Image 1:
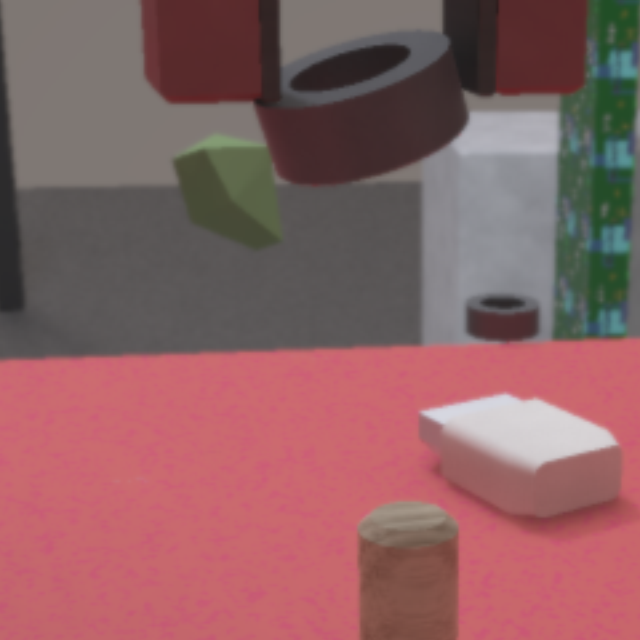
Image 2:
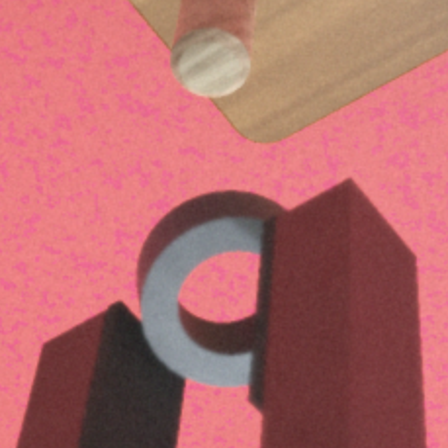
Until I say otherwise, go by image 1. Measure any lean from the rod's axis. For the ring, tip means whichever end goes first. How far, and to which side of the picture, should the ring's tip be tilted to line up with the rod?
15.7° to the left
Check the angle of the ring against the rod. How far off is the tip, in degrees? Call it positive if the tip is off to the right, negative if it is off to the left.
+15.7°
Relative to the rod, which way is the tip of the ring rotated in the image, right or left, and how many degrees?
Right, 15.7 degrees
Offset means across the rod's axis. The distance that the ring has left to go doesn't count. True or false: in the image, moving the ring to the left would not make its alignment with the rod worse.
False
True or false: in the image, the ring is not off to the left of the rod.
False
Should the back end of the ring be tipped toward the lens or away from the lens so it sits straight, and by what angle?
Away from the lens, 9.2°
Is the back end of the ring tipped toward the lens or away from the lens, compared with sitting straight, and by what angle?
Toward the lens, 9.2°
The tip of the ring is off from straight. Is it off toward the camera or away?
away
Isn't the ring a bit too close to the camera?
No
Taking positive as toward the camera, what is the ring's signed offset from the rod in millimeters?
-5 mm
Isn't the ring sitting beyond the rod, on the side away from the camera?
Yes
